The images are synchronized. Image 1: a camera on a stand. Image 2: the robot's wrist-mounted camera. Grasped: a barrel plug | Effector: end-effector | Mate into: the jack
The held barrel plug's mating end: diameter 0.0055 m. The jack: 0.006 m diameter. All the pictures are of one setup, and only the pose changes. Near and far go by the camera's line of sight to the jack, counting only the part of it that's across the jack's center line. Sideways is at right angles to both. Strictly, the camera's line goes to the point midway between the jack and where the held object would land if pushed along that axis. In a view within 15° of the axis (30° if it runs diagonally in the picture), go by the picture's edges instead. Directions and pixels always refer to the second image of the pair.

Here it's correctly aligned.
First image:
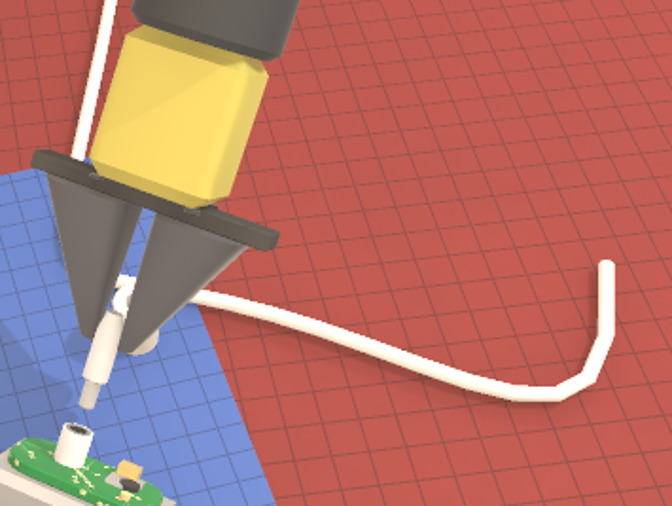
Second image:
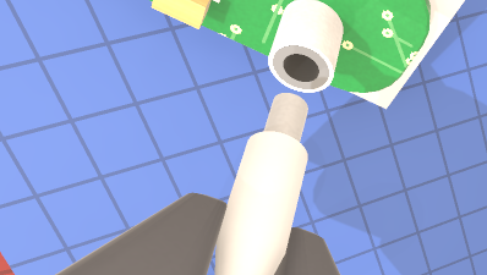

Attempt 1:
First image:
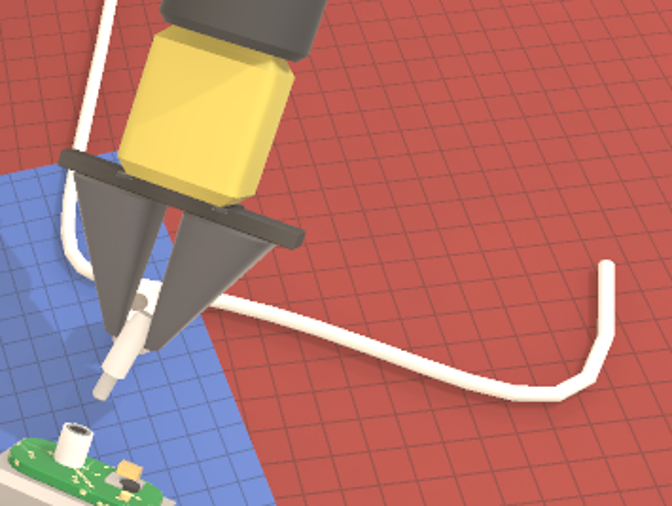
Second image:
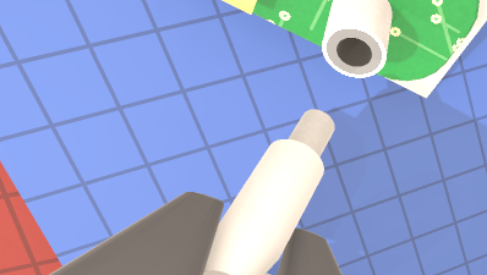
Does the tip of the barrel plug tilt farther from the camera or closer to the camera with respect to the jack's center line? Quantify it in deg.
farther, 4°
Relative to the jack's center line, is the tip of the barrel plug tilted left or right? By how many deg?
right, 11°
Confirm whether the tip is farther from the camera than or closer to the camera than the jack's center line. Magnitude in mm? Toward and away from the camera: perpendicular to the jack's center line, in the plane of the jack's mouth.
farther, 6.8 mm
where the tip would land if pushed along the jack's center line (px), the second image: (330, 76)
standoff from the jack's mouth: 11.1 mm

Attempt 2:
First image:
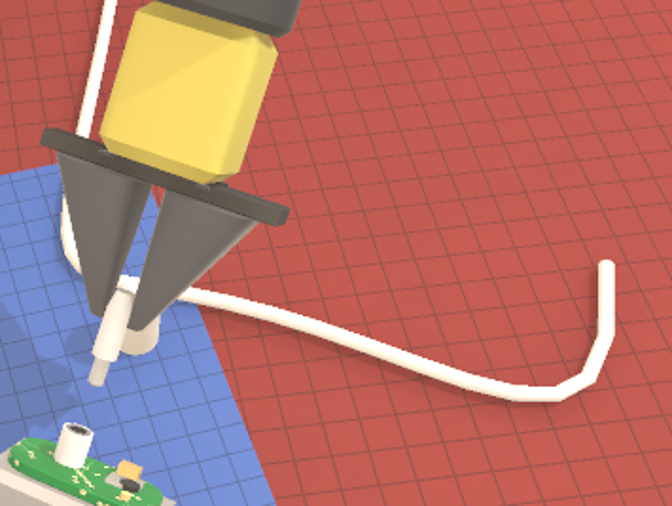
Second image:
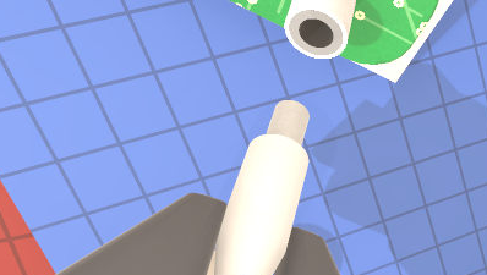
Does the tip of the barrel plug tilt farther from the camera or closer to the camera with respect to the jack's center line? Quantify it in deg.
farther, 3°
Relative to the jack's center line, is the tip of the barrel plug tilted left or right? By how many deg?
right, 1°
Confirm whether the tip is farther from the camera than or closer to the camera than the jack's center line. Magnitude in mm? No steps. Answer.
farther, 3.7 mm
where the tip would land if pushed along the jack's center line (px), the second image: (310, 48)
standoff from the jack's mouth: 16.3 mm
